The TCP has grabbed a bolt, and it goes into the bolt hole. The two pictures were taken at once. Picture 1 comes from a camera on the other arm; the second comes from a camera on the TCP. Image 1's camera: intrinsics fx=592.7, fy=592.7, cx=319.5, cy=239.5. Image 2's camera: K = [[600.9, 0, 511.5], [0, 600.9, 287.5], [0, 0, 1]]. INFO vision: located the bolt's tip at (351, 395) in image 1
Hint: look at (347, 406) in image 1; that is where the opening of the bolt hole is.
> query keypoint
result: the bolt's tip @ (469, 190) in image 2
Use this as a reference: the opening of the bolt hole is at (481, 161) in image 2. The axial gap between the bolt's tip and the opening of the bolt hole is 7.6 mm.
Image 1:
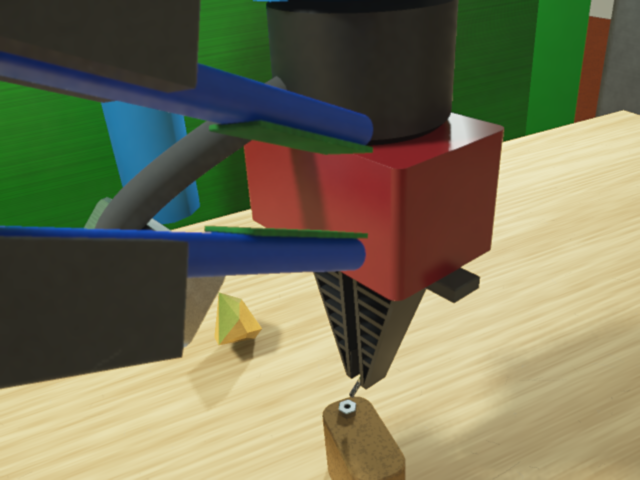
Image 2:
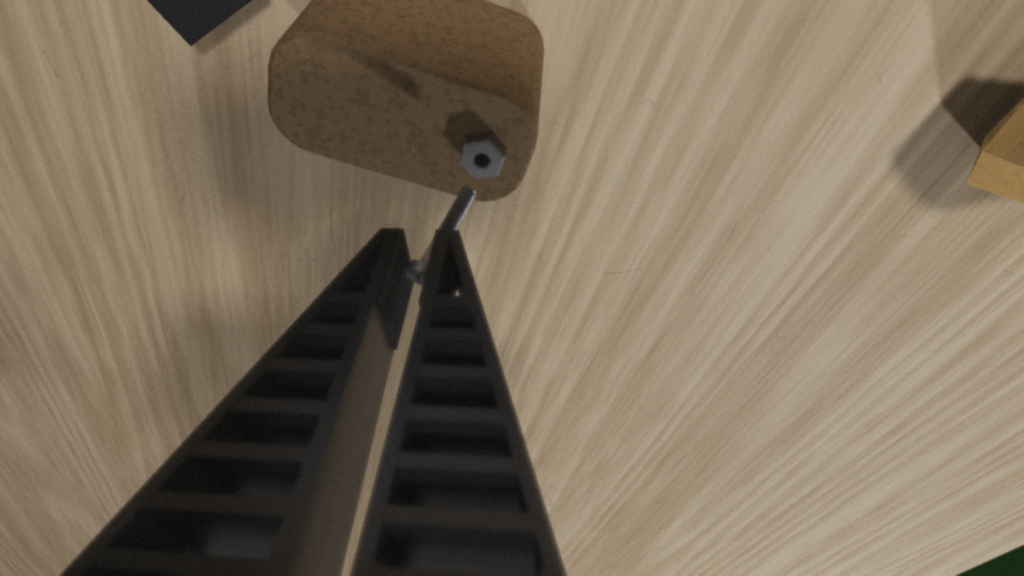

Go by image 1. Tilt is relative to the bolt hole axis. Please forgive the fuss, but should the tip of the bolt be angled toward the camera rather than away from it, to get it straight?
Yes
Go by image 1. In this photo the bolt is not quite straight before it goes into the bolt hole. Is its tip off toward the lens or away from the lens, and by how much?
Away from the lens, 6°
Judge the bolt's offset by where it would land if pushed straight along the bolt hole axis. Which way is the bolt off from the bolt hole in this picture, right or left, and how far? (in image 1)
Right, 2 mm
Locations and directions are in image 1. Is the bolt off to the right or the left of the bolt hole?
It's off to the right.
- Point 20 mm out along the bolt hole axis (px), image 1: (345, 376)
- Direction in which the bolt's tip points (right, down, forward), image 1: [-0.36, 0.76, 0.54]
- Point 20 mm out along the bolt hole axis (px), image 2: (469, 224)
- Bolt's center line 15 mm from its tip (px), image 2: (434, 252)
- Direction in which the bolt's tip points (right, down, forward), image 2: [0.40, -0.82, 0.42]
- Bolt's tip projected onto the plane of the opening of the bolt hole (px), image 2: (473, 168)
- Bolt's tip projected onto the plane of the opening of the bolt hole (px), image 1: (352, 406)
